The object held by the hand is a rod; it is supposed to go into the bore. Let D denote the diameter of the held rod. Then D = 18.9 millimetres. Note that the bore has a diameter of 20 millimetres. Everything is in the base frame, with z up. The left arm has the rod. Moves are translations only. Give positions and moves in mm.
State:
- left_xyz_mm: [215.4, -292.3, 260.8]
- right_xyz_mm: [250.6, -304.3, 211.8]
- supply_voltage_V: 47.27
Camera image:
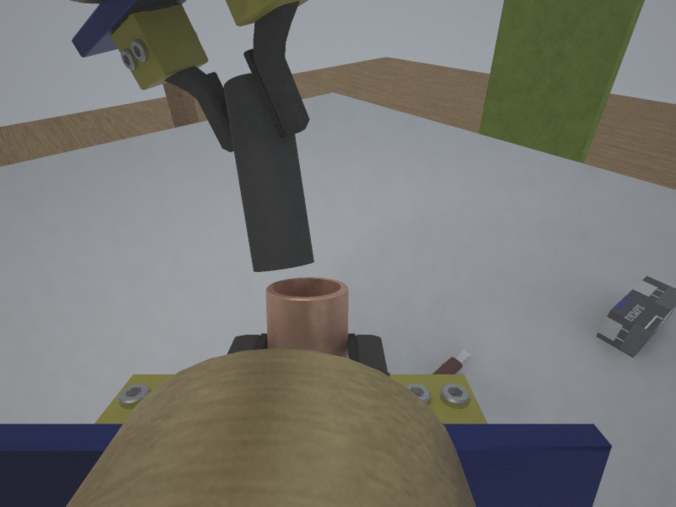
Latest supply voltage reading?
47.27 V

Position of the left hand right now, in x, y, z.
[215.4, -292.3, 260.8]
